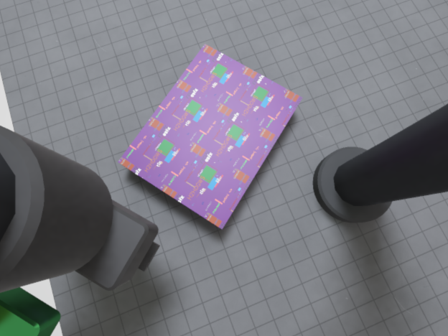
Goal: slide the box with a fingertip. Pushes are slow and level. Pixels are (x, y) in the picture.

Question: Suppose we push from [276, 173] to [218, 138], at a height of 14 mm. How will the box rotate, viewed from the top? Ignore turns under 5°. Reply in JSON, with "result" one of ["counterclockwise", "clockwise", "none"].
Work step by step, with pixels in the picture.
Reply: In the picture, it goes mostly left.
The center of mass is at [213, 134].
The push's line passes through the center of mass.
Pushing left, through the center of mass, slides it with almost no turn.
Answer: {"result": "none"}
